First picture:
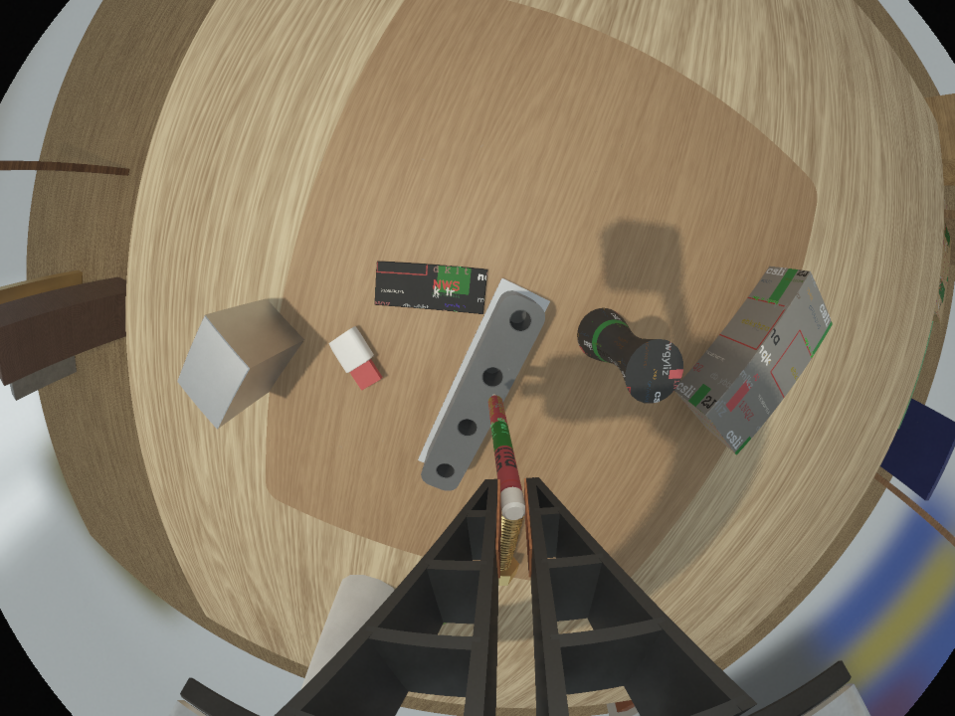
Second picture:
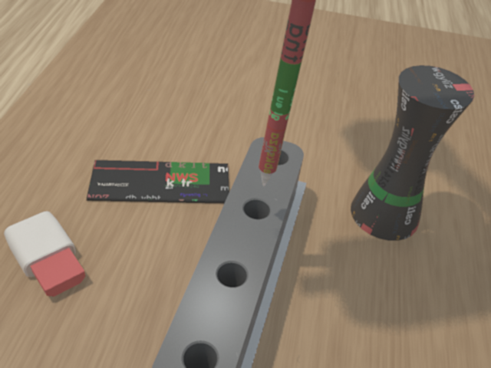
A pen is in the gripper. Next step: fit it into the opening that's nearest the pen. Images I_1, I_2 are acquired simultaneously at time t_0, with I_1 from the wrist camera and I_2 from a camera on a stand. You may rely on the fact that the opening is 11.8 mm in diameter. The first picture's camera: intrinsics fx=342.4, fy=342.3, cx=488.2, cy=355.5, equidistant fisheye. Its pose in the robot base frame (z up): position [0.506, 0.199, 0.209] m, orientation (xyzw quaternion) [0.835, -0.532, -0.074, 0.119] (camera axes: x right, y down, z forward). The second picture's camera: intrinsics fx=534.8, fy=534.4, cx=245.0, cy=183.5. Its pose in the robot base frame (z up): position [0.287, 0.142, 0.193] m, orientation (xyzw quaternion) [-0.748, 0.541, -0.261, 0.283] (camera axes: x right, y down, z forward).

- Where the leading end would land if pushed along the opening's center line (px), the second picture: [259, 214]
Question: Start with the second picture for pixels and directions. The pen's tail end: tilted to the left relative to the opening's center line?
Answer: No
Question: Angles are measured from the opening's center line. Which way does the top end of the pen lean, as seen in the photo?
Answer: Right
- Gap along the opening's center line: 0.0177 m
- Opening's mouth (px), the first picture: [492, 377]
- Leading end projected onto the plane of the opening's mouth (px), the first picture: [493, 382]
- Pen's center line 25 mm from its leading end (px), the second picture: [273, 139]
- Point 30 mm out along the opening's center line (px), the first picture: [493, 397]
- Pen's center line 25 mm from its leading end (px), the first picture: [497, 414]
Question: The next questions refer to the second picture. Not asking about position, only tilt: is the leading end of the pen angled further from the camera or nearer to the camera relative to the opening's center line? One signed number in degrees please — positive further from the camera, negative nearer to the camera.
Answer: -1
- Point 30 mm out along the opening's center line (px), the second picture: [264, 158]
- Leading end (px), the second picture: [263, 185]
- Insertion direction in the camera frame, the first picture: [0.00, -0.28, 0.96]
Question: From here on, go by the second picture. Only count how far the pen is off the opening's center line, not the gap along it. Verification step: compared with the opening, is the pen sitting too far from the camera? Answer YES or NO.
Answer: NO
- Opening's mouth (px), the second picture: [256, 208]
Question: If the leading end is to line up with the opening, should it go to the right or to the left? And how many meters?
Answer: 0.0014 m left
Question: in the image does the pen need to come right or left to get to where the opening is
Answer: left
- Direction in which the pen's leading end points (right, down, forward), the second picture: [-0.13, 0.71, 0.69]
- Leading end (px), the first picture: [494, 394]
